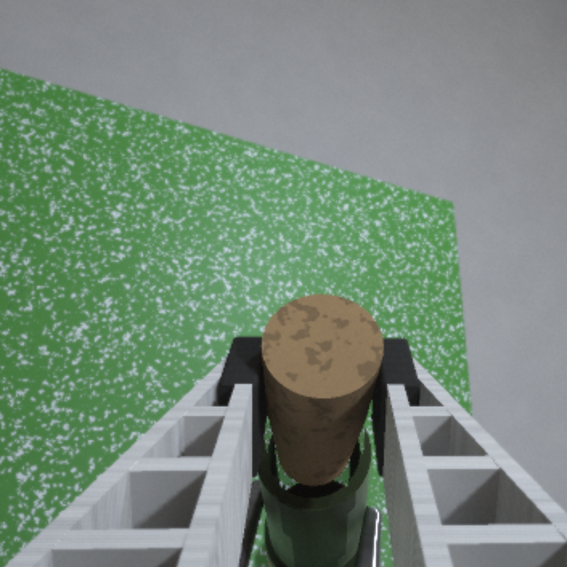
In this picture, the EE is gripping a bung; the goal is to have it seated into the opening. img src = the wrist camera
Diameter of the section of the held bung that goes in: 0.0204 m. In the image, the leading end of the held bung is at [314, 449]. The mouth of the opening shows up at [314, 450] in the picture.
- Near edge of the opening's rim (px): [316, 497]
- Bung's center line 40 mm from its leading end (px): [322, 347]
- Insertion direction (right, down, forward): [-0.04, 0.72, 0.69]
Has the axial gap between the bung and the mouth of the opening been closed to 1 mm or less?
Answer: Yes
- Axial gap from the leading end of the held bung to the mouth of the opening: 0.6 mm
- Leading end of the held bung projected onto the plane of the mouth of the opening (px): [314, 450]
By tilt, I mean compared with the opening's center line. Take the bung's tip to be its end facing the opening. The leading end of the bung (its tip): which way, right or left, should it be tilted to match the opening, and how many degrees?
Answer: Right, 3.4°
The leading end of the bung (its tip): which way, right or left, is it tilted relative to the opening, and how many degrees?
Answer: Left, 3.4°
